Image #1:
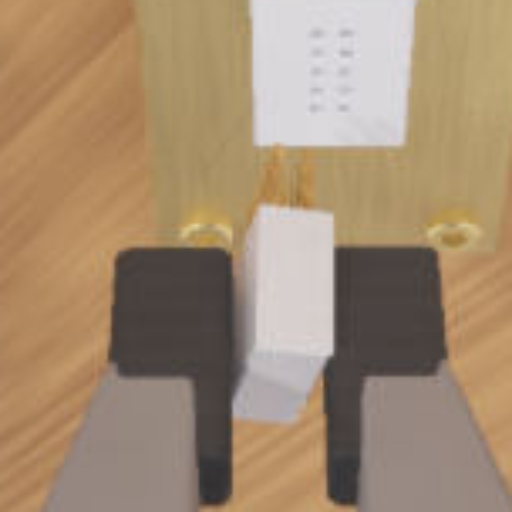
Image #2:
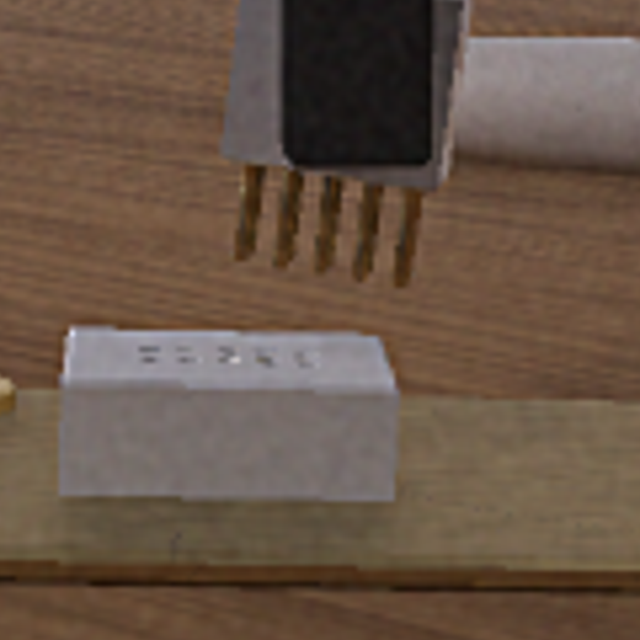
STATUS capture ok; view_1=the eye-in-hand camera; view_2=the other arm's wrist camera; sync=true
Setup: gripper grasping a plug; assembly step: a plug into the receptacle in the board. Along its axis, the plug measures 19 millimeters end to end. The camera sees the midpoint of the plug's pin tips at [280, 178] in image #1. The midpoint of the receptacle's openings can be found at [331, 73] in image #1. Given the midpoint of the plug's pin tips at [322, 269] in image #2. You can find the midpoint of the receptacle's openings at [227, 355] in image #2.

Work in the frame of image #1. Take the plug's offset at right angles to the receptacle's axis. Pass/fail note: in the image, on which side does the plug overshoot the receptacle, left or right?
Left
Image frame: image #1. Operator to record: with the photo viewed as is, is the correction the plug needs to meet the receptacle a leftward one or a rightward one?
Rightward
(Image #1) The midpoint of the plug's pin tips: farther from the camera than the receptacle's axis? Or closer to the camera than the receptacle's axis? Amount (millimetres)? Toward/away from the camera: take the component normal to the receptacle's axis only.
6 mm farther
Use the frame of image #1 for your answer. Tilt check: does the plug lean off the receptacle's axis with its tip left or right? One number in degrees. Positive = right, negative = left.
1.4
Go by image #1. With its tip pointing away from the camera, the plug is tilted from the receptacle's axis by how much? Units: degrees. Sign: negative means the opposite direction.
-5.1
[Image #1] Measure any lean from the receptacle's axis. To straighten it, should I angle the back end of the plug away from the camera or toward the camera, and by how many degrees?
Toward the camera, 5.1 degrees
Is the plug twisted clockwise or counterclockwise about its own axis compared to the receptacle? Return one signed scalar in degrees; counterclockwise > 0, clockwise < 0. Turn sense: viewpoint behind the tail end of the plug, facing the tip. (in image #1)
-12.4
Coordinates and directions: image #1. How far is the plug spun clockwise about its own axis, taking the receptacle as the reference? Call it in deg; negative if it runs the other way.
12.4
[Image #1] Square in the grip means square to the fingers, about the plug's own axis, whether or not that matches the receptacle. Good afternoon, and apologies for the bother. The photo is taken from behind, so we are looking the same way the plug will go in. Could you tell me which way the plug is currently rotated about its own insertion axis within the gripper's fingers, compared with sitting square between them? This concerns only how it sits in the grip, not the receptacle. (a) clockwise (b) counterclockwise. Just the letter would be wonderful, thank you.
a
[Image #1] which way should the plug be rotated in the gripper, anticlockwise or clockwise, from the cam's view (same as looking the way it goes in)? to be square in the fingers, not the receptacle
anticlockwise
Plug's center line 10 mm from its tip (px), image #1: [277, 284]
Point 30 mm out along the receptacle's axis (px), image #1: [340, 390]
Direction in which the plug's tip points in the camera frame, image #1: [0.02, -0.77, 0.64]
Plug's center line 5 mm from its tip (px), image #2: [332, 192]
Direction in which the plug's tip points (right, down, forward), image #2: [-0.12, 0.98, 0.17]
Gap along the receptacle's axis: 7 mm
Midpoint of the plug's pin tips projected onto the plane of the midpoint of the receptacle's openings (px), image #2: [318, 374]
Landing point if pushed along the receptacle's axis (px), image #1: [280, 114]
